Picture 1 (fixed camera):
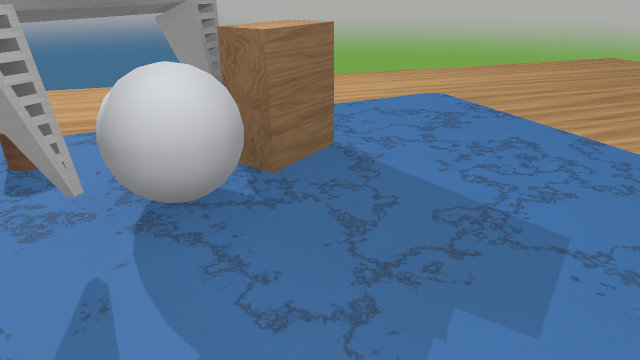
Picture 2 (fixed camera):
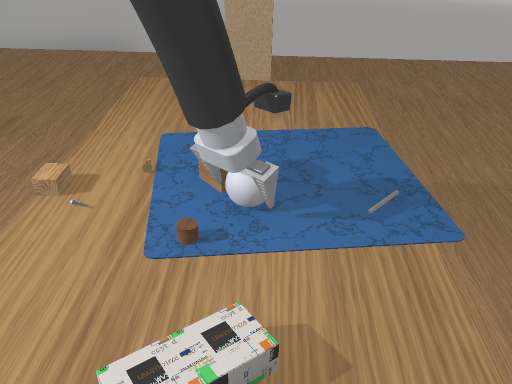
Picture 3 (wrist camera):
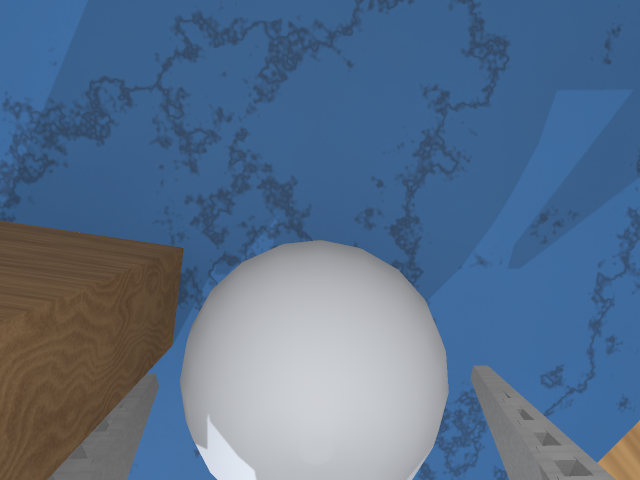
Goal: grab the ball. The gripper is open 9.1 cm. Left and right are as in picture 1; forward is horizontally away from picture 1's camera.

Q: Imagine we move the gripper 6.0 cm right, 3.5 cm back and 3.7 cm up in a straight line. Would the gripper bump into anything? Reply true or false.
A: true
